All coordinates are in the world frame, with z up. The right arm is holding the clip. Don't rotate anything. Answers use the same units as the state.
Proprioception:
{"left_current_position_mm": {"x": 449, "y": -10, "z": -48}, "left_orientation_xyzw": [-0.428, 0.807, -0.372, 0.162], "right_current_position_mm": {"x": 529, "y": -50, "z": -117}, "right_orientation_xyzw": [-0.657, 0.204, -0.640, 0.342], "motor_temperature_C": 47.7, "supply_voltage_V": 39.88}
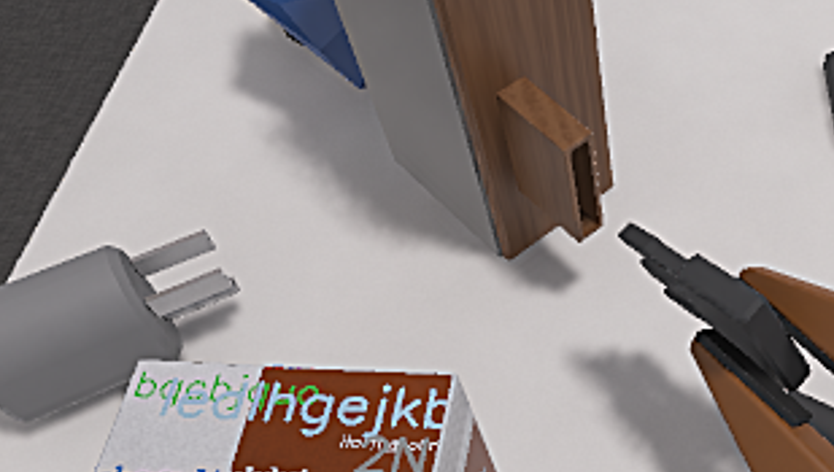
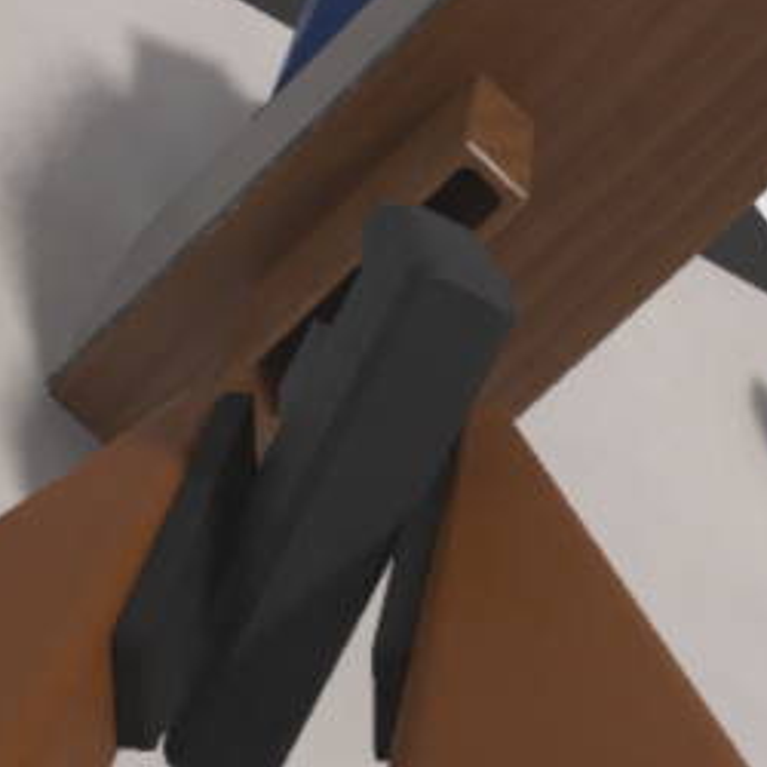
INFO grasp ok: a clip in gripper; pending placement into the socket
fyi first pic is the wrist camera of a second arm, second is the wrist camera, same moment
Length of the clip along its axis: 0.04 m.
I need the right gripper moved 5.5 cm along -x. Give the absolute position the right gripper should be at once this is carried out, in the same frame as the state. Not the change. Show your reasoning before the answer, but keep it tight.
Now at {"x": 529, "y": -50, "z": -117}
Move by {"x": -55, "y": 0, "z": 0}
x: 529 - 55 = 474
y: -50 + 0 = -50
z: -117 + 0 = -117
Final answer: {"x": 474, "y": -50, "z": -117}
